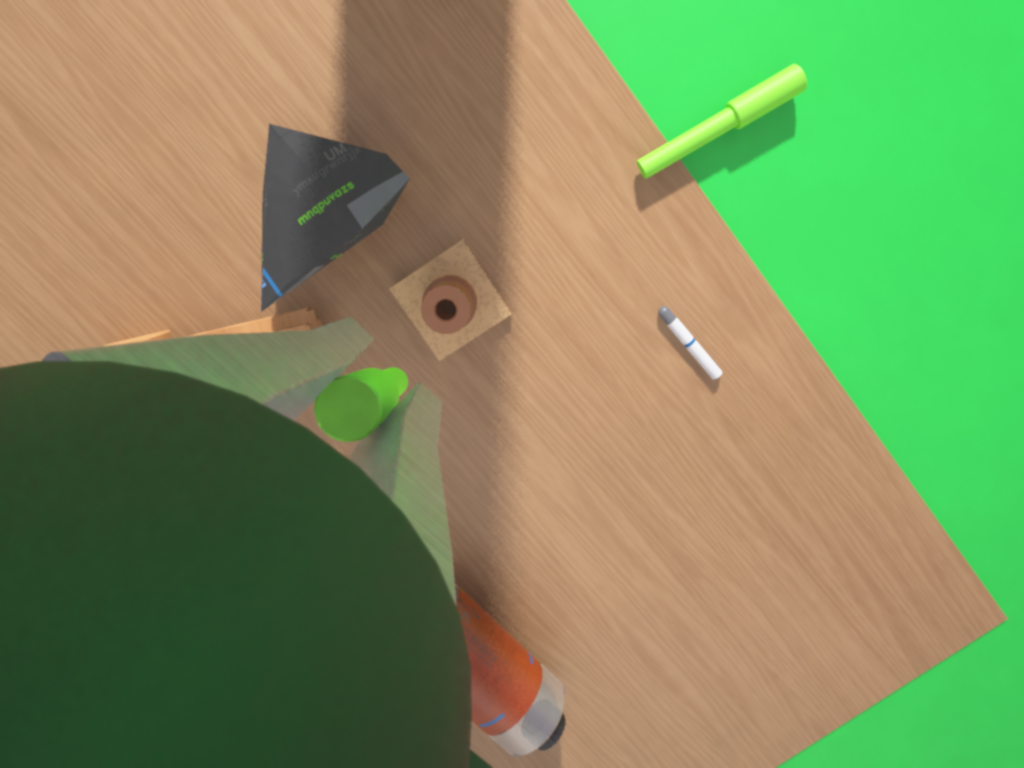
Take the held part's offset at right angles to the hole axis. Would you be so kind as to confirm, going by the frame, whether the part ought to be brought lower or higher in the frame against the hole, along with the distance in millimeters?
Higher, 10.9 mm
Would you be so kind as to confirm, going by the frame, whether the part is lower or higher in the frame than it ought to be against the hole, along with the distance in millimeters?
Lower, 10.9 mm
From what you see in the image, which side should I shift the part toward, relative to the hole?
The right
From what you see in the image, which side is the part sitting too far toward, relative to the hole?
The left
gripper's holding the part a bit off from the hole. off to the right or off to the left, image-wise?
to the left
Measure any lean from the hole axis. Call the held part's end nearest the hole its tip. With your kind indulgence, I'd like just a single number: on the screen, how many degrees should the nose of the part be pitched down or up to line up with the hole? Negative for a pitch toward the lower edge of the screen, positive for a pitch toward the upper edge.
+10°
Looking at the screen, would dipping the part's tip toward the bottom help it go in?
No
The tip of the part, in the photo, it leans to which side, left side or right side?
left
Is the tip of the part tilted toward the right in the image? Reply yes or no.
no
